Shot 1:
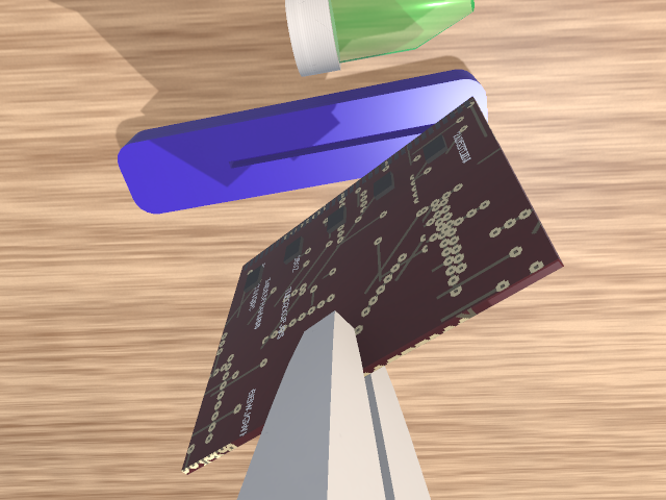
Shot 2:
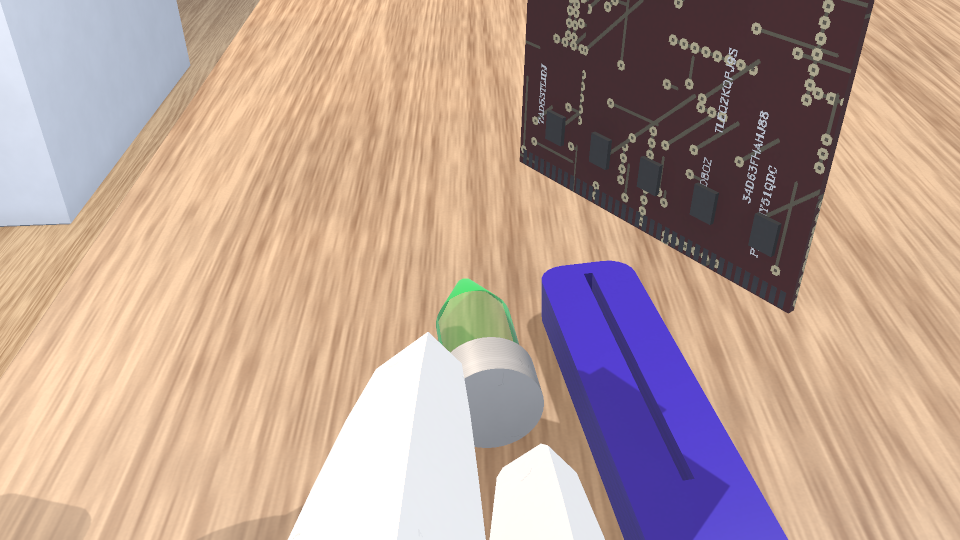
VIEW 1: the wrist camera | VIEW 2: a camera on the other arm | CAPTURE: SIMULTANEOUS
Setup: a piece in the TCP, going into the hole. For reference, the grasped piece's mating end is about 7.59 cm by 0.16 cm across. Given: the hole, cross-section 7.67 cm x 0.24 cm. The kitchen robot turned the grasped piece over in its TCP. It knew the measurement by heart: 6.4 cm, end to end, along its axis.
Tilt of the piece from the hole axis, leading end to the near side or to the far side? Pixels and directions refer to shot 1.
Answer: near side

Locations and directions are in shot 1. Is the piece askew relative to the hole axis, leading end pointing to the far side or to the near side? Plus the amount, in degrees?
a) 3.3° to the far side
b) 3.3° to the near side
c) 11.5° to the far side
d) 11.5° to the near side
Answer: b

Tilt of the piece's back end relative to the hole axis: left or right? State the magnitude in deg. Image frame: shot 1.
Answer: left, 1.1°

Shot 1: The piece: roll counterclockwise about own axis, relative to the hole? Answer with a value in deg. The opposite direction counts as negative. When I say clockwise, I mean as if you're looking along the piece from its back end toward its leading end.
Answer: +29.2

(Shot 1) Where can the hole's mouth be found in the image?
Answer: [347, 143]

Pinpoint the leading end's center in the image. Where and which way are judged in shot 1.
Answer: [347, 191]

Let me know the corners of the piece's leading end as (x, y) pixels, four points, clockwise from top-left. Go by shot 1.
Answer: [247, 262], [466, 100], [470, 105], [251, 265]

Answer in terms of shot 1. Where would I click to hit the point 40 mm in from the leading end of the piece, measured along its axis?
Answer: [344, 289]

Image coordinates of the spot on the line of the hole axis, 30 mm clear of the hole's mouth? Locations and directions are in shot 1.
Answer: [347, 182]

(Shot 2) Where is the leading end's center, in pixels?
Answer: [639, 227]

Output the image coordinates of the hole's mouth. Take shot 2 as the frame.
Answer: [630, 360]

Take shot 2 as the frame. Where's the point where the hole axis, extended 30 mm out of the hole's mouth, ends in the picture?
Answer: [637, 249]

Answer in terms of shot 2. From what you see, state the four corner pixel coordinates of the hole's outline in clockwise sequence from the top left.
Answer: [584, 275], [593, 274], [692, 475], [681, 477]

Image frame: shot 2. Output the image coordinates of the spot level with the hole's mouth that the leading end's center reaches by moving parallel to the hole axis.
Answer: [630, 360]

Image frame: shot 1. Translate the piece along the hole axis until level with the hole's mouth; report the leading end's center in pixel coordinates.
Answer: [347, 143]
